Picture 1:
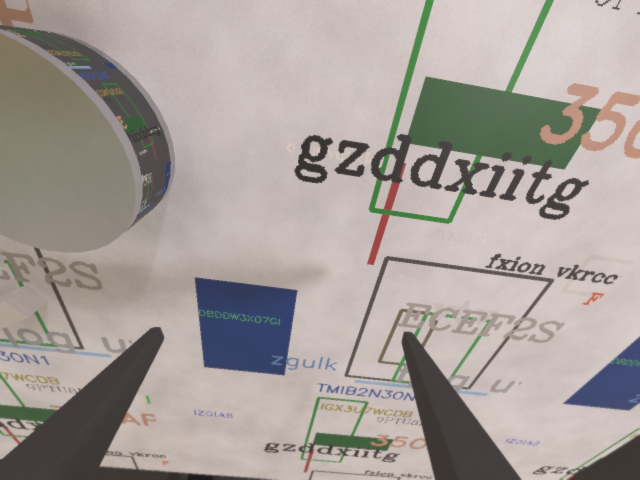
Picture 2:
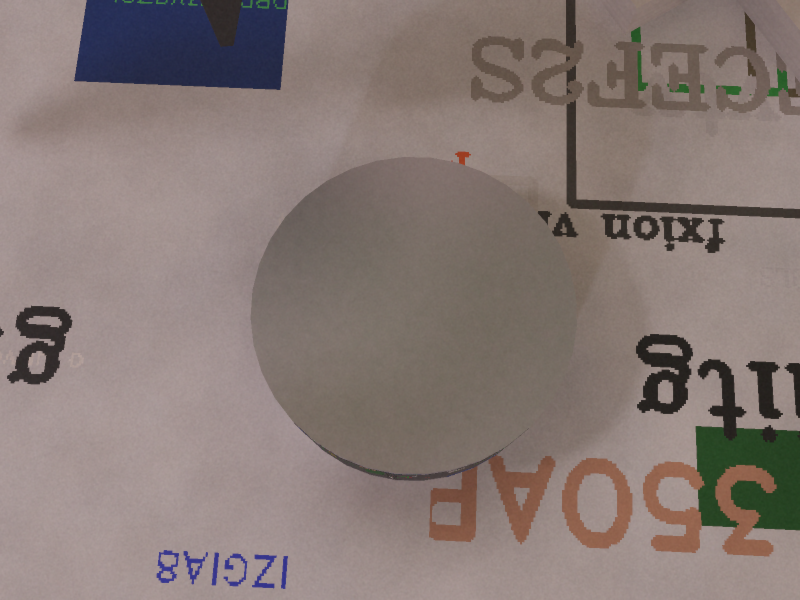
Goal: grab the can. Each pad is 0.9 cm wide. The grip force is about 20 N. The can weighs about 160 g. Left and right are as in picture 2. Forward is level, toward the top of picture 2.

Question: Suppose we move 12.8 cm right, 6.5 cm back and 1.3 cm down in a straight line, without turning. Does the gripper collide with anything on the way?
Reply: No.
